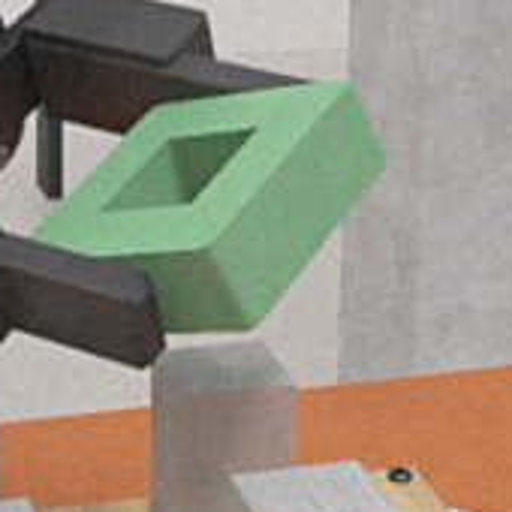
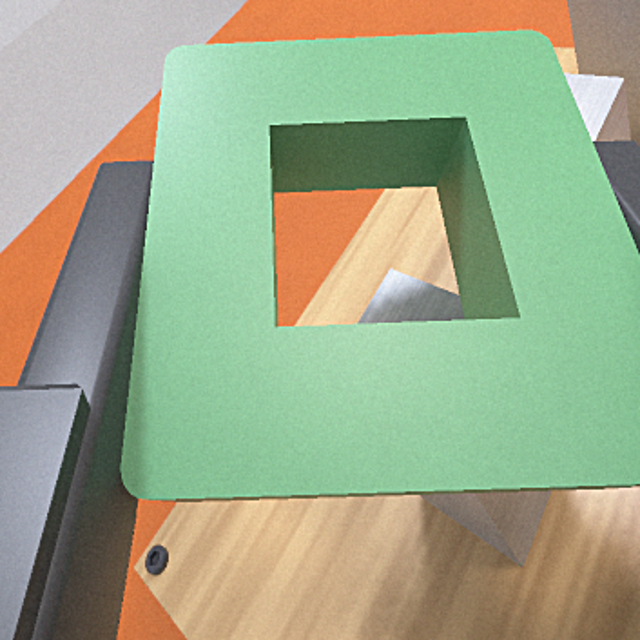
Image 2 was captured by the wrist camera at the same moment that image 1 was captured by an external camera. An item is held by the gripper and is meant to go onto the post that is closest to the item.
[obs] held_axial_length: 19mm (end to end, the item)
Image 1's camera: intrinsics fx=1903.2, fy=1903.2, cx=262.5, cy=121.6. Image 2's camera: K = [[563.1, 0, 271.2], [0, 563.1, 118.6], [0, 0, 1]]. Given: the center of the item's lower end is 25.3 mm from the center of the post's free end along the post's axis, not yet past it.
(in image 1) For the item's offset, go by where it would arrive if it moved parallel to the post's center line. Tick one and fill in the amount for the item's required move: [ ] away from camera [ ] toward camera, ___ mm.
Toward camera, 1 mm

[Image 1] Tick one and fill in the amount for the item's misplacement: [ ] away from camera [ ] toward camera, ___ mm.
Away from camera, 1 mm

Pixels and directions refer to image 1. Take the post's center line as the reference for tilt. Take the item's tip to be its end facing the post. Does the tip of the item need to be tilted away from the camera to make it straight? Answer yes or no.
no

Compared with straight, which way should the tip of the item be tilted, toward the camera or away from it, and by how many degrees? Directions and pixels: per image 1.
Toward the camera, 9°

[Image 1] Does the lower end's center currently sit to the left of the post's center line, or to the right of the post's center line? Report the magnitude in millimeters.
0 mm

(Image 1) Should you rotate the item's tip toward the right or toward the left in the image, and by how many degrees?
Toward the left, 27°

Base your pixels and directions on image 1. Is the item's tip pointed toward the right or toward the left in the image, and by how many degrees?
Toward the right, 27°
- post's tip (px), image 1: (222, 367)
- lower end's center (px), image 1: (221, 248)
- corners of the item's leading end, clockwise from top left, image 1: (195, 178), (393, 157), (254, 332), (50, 338)
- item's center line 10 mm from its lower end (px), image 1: (199, 208)
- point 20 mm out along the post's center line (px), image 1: (223, 274)
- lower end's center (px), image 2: (364, 268)
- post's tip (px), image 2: (415, 347)
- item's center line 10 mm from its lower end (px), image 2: (372, 241)
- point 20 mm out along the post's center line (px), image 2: (378, 283)
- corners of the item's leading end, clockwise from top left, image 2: (187, 120), (505, 107), (628, 488), (159, 503)
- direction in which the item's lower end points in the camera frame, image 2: [0.04, 0.57, 0.82]
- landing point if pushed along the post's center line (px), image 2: (414, 352)
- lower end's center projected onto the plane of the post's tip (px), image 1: (219, 365)
